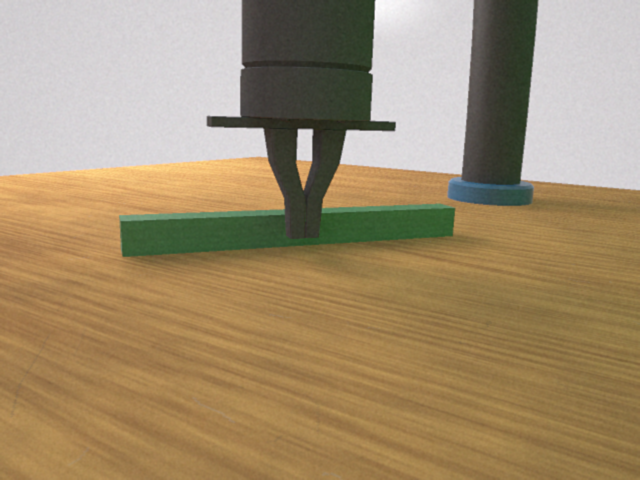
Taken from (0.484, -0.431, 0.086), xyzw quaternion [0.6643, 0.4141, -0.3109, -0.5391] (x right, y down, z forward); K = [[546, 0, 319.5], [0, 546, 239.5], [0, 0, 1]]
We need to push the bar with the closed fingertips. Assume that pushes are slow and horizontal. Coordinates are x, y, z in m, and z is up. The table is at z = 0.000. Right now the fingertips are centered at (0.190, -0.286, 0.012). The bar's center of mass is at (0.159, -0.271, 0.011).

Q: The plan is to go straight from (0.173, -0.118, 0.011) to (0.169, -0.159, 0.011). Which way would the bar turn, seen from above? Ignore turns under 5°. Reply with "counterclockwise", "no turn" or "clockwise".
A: no turn
